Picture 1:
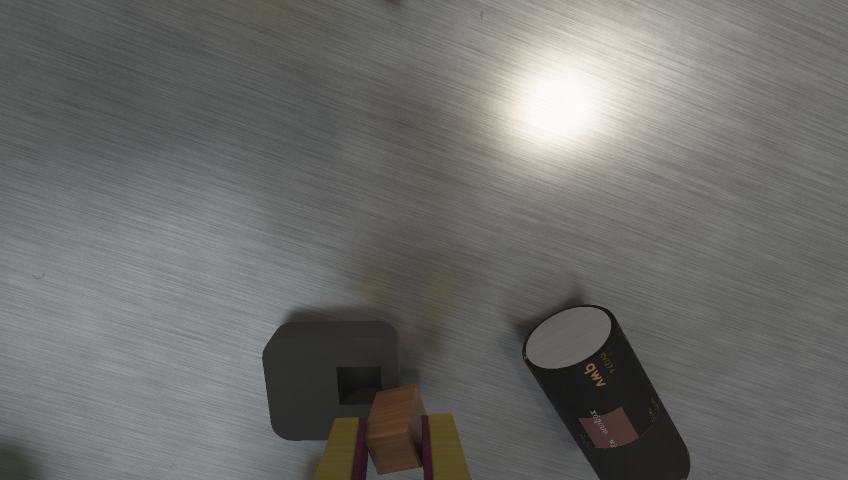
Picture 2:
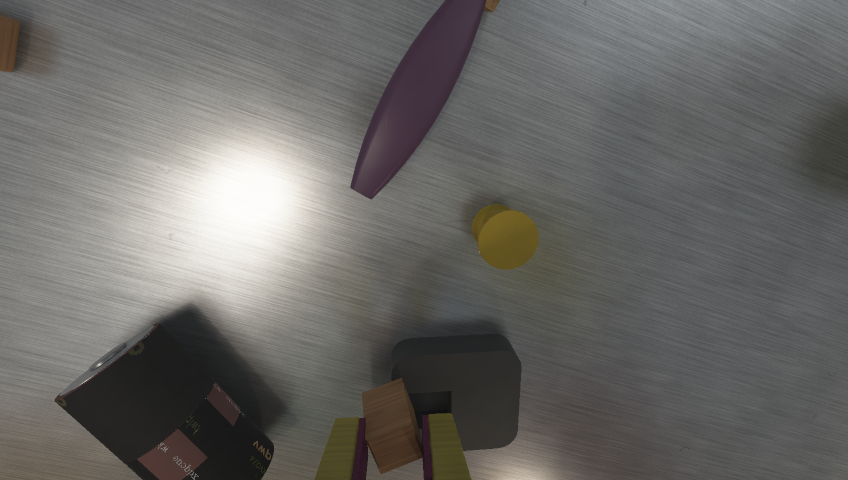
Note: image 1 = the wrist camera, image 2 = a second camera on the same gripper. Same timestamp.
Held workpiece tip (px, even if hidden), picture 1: (402, 403)
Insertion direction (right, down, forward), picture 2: [-0.09, -0.28, 0.96]

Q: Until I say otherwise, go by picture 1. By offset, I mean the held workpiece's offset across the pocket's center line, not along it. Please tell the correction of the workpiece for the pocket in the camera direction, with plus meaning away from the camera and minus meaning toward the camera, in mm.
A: -4.2 mm

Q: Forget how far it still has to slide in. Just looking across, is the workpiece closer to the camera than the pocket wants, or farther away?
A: farther away
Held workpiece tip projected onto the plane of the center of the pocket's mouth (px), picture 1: (402, 401)

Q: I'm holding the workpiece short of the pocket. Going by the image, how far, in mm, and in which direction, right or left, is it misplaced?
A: 16.0 mm, right

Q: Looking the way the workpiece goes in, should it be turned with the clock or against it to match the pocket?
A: With it

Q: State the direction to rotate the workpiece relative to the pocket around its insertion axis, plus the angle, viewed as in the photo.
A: clockwise, 16.5°
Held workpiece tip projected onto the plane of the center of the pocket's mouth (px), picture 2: (388, 397)
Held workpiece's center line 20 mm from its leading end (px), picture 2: (394, 441)
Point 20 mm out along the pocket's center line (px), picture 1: (351, 425)
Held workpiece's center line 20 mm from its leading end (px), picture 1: (394, 445)

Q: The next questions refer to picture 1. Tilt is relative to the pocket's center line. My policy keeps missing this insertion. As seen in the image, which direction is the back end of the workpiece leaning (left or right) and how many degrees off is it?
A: Left, 5.5 degrees
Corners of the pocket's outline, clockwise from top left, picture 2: (408, 393), (451, 390), (451, 426), (409, 429)

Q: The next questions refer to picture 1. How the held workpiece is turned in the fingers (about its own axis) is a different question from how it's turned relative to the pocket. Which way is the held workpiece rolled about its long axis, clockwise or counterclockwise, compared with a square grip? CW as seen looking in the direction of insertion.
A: Counterclockwise
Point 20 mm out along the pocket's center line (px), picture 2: (436, 452)
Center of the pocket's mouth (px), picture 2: (430, 410)
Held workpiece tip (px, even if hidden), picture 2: (388, 400)
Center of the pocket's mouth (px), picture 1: (359, 385)
